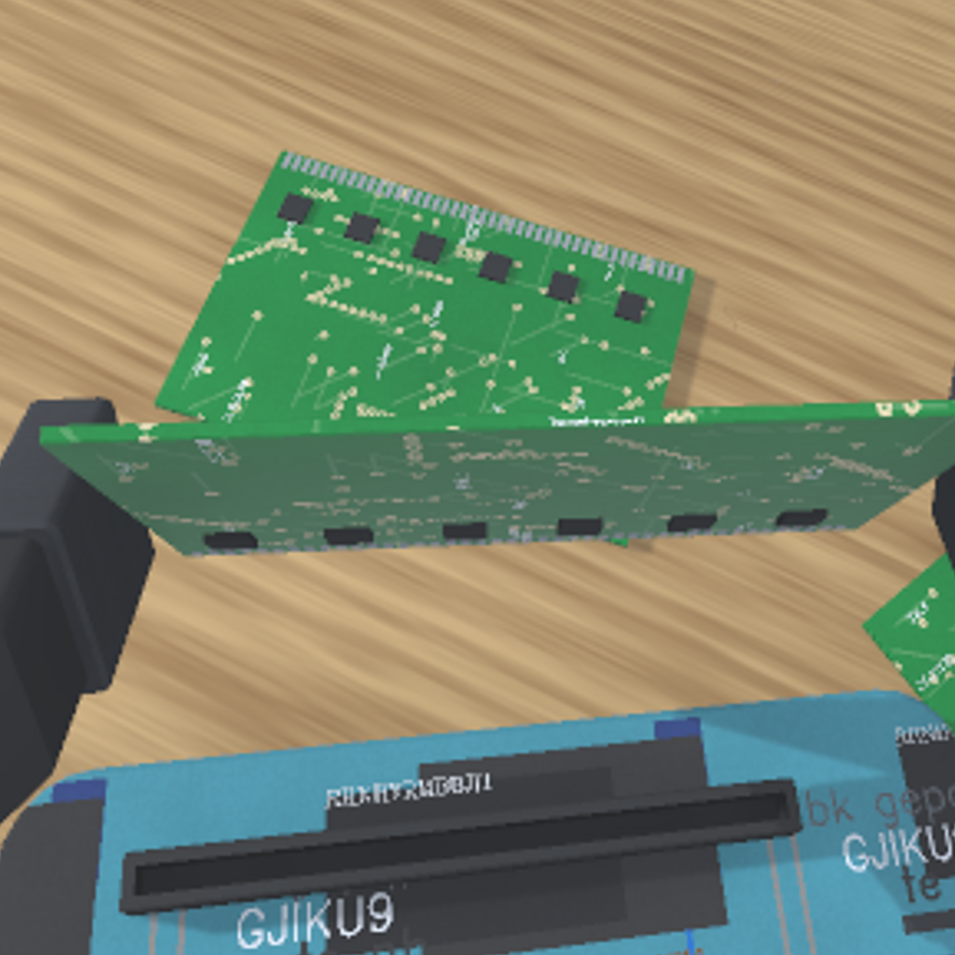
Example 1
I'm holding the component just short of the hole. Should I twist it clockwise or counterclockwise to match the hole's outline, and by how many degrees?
Counterclockwise, 3 degrees.
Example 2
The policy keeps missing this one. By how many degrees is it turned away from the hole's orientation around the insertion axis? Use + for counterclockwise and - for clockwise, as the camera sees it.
-3°
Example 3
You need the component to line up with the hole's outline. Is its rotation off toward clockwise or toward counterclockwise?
It's off toward clockwise.
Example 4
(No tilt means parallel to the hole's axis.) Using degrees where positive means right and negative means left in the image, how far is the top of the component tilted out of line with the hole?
-2°
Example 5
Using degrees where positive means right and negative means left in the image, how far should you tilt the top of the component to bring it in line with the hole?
2°
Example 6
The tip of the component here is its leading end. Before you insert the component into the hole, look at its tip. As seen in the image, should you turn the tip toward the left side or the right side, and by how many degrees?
The left side, 2 degrees
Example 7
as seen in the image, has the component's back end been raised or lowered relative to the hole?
it's been lowered.
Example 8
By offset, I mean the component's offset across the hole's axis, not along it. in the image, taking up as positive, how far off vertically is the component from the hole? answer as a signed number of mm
+33.0 mm
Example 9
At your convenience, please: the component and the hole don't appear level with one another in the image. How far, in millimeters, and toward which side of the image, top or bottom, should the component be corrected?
Toward the bottom, 33.0 mm
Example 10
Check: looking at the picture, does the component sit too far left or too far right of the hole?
Too far right
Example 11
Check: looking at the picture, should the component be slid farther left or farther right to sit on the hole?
Farther left
